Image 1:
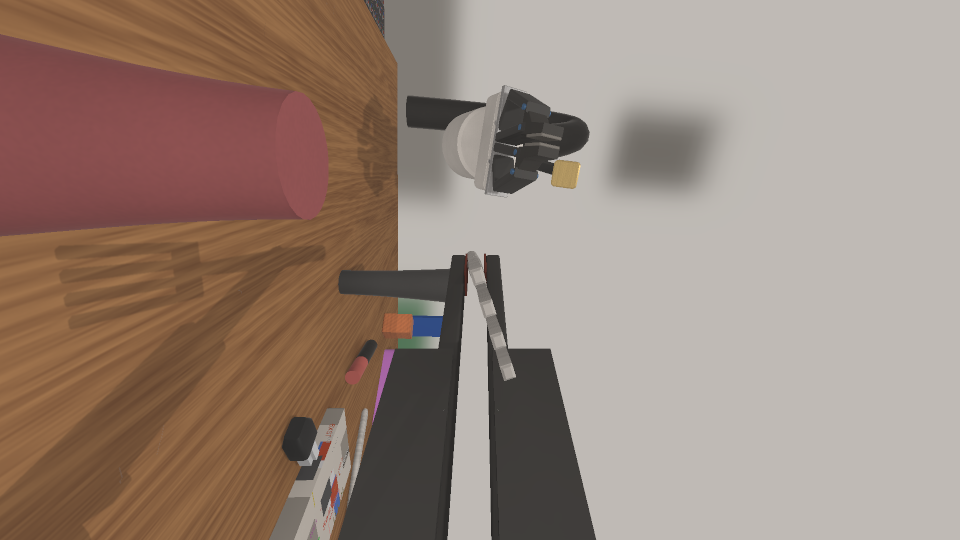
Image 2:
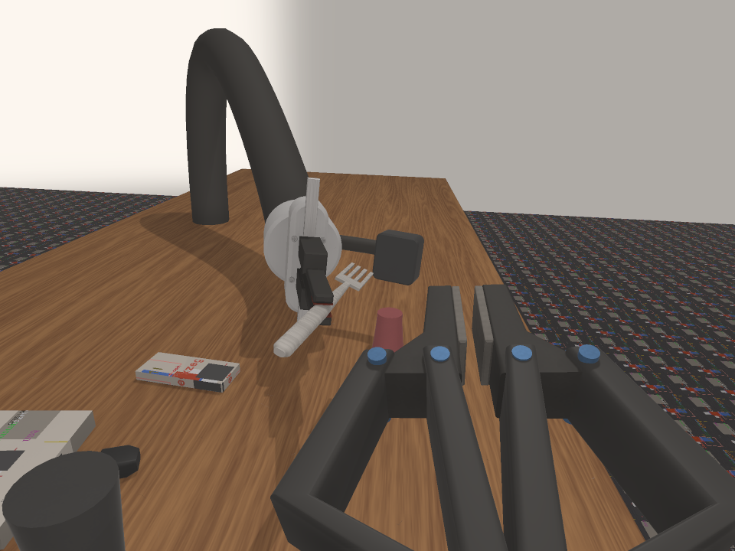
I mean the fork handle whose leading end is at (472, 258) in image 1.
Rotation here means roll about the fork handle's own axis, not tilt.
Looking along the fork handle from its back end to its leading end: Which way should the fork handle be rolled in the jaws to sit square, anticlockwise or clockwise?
clockwise

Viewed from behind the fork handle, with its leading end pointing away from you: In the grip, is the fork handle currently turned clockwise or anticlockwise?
anticlockwise
